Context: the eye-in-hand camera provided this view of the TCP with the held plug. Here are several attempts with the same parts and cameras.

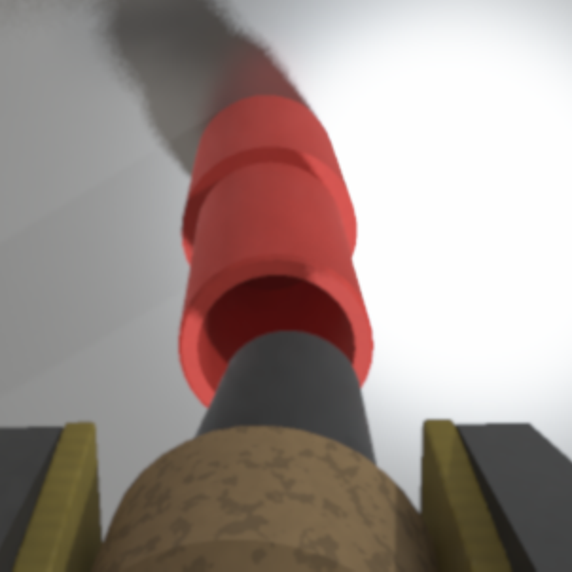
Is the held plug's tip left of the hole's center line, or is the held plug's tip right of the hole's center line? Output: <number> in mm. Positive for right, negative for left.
1.0
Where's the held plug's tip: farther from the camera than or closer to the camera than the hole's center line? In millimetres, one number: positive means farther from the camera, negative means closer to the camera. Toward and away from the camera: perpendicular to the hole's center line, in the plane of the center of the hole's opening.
-2.1
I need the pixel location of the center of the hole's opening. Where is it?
(276, 348)
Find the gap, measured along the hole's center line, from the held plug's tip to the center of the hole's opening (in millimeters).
12.2 mm

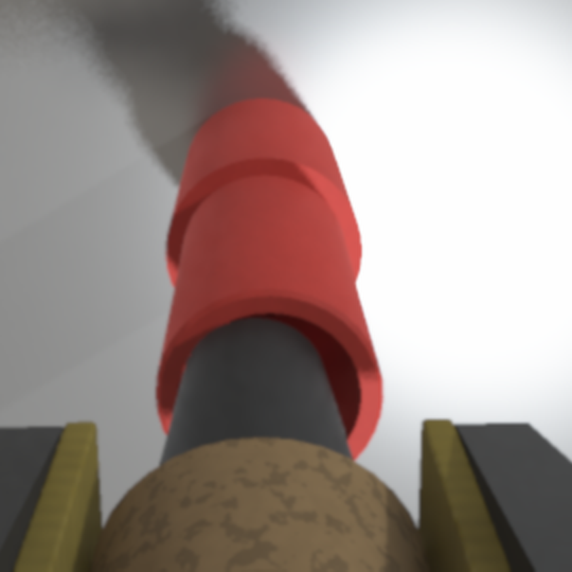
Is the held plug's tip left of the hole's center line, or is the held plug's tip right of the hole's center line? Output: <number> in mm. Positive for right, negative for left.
-1.2
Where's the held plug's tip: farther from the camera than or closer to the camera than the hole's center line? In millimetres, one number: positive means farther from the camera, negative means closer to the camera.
-1.7
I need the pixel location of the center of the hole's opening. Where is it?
(269, 397)
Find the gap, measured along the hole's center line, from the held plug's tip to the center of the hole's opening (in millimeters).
0.5 mm

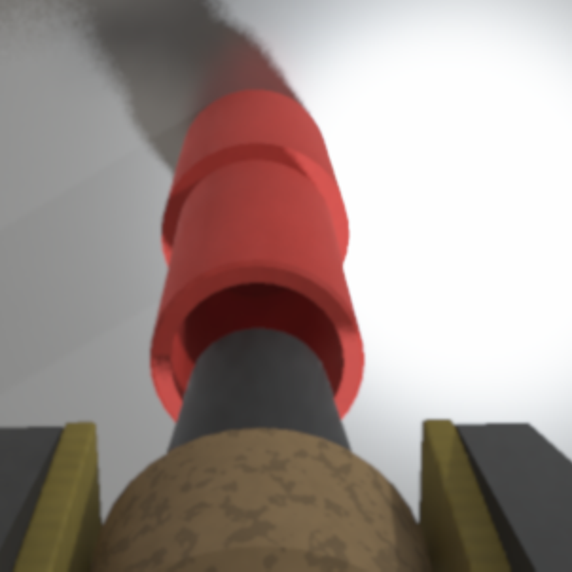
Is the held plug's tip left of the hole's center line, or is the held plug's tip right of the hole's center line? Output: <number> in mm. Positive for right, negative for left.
0.1
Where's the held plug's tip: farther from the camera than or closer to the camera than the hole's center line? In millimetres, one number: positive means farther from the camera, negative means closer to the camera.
0.0
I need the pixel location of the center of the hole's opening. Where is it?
(257, 363)
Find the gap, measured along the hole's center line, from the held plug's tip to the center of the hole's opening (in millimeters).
4.9 mm
